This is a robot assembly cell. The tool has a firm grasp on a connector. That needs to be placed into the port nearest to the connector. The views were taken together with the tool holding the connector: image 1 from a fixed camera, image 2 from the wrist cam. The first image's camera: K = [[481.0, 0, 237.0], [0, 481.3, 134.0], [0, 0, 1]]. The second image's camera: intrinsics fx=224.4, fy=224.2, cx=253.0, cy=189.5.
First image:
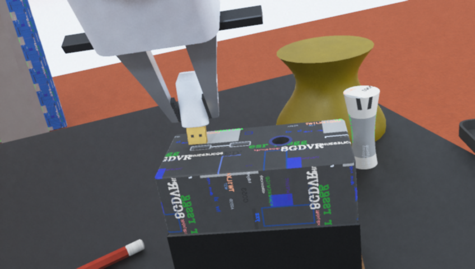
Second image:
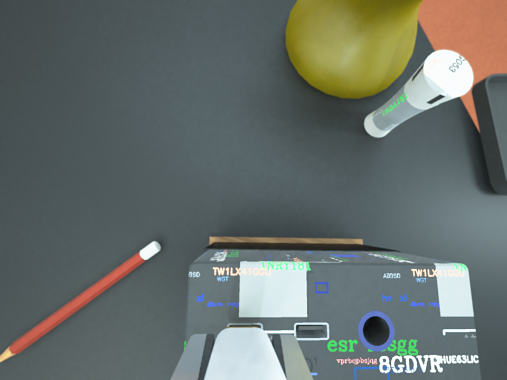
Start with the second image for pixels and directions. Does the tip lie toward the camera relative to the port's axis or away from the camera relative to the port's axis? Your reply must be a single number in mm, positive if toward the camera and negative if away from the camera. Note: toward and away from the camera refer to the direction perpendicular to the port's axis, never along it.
0.8
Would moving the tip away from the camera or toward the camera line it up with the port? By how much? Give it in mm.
0.8 mm away
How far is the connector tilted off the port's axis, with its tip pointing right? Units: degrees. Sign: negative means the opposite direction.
-0.9
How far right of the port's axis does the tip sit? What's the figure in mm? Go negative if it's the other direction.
-1.1
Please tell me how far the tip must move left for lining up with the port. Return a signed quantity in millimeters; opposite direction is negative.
-1.1
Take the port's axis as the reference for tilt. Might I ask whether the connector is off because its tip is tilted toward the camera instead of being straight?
No
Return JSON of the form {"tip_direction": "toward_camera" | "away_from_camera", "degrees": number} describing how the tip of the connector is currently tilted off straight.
{"tip_direction": "away_from_camera", "degrees": 9.6}
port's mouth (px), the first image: (200, 147)
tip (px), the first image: (198, 143)
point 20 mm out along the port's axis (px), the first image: (195, 119)
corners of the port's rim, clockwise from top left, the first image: (192, 146), (210, 145), (209, 148), (190, 150)
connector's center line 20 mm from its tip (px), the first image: (193, 113)
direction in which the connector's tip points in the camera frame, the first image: [0.12, 0.96, 0.25]
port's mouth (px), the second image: (244, 331)
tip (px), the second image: (241, 333)
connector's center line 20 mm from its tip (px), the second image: (243, 354)
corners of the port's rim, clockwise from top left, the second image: (228, 325), (261, 324), (260, 338), (228, 338)
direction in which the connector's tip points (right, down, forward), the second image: [-0.07, 0.31, 0.95]
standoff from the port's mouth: 2.9 mm
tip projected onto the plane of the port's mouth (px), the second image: (241, 329)
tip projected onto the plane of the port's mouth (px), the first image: (199, 147)
